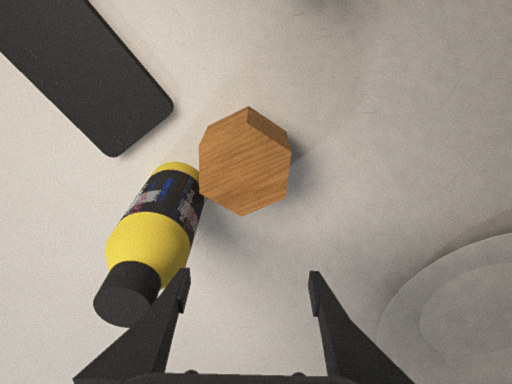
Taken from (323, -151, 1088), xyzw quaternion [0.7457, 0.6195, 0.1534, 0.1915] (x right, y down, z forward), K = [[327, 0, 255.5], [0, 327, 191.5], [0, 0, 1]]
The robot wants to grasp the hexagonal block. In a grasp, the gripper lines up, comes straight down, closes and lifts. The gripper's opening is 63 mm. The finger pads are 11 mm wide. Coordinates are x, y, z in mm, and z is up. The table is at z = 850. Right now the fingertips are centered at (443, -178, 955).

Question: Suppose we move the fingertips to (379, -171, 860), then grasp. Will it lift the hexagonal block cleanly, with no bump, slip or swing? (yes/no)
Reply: no
